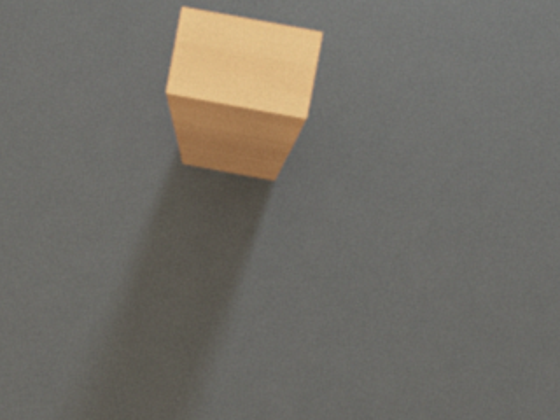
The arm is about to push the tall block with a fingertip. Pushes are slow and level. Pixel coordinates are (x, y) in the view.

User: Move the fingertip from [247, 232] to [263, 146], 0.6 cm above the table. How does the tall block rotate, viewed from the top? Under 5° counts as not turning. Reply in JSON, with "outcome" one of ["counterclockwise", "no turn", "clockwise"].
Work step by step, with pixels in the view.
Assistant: In the view, it goes mostly up.
The center of mass is at [238, 111]. Projected to the push's height, it's at [234, 140].
The push's line passes right of the center of mass.
Pushing up, right of the center of mass, turns it counterclockwise.
Answer: {"outcome": "counterclockwise"}
